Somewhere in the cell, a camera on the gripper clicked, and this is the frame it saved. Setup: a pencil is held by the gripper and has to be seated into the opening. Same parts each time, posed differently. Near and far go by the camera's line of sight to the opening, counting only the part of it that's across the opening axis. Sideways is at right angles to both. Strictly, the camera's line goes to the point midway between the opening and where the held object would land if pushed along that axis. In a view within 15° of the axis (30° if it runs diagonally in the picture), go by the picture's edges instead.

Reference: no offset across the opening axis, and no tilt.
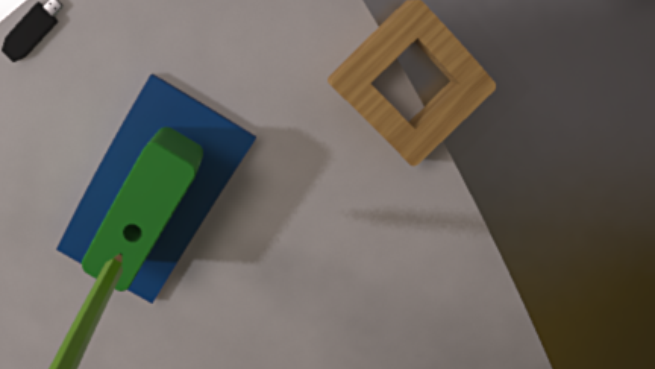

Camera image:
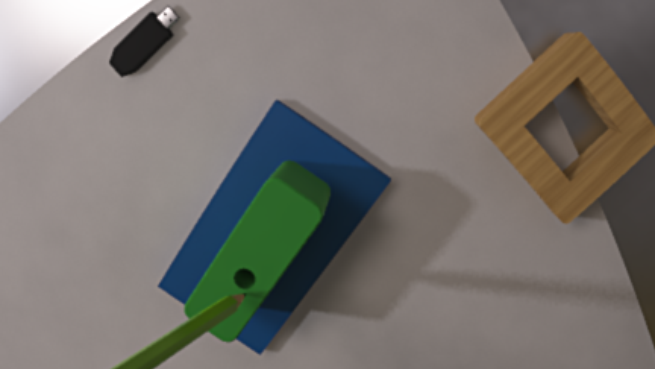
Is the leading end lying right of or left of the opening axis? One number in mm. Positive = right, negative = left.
3.2
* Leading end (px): (245, 294)
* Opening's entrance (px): (244, 278)
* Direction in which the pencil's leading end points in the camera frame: [0.36, -0.26, 0.89]
